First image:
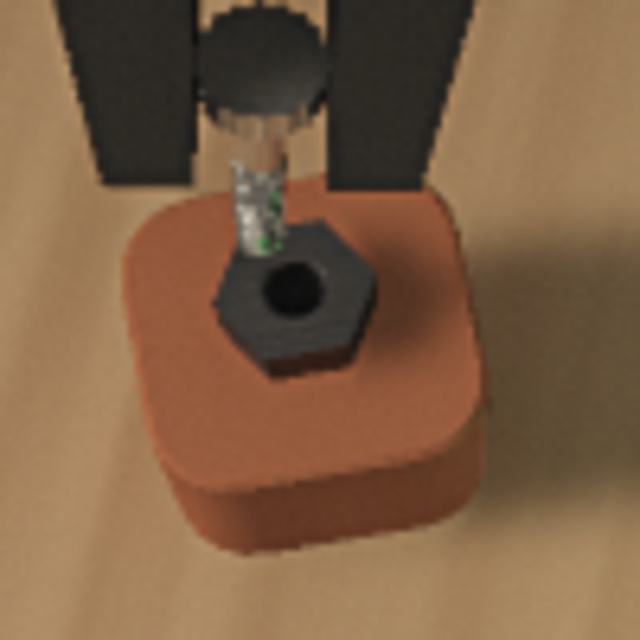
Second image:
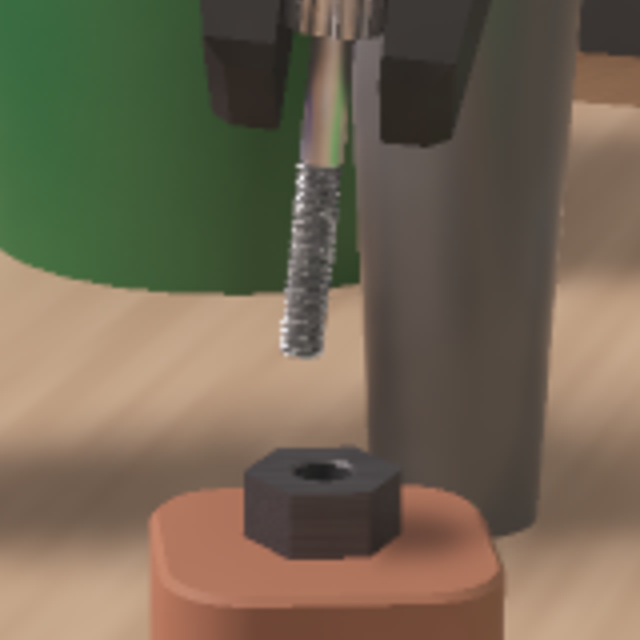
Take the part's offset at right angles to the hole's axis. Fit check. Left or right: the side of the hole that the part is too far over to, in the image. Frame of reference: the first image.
Left
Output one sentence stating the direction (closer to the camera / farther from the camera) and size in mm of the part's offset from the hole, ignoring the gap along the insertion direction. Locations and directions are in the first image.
The part is 1 mm farther from the camera.
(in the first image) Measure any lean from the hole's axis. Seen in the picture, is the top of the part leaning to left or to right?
right
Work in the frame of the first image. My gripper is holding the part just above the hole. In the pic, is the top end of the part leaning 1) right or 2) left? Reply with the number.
1
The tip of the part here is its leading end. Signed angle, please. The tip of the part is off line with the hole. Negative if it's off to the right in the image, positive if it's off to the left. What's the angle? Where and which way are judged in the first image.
4.7°
